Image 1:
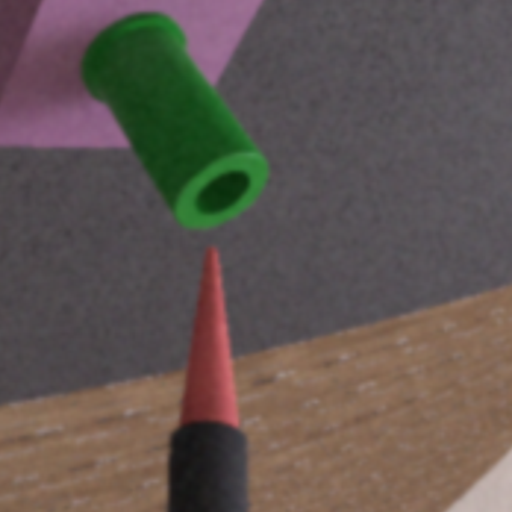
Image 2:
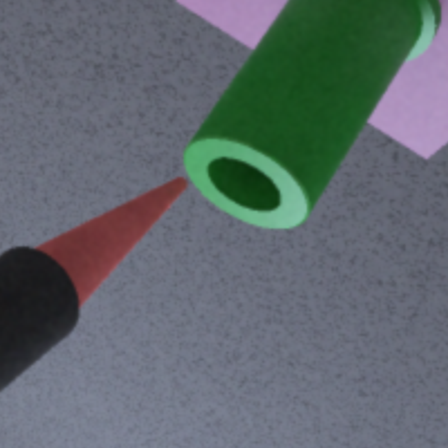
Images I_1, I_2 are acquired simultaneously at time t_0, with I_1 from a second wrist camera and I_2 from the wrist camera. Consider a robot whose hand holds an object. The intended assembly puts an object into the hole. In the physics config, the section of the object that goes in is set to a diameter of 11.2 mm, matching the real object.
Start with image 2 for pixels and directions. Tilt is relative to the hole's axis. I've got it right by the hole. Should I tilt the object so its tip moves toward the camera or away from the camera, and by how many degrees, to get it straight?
Tip toward the camera, 27°

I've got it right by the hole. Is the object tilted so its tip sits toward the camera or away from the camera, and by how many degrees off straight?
Tip away from the camera, 27°

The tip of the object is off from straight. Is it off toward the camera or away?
away

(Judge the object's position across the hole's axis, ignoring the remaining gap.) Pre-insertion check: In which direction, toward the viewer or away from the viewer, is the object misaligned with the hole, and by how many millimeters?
Toward the viewer, 3.7 mm

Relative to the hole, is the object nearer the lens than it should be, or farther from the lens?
Nearer

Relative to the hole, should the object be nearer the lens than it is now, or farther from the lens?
Farther

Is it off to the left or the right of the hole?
left

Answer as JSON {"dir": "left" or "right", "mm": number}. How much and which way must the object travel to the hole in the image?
{"dir": "right", "mm": 8.4}

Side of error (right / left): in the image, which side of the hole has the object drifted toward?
Left

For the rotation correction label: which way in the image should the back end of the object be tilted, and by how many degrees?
Right, 10°
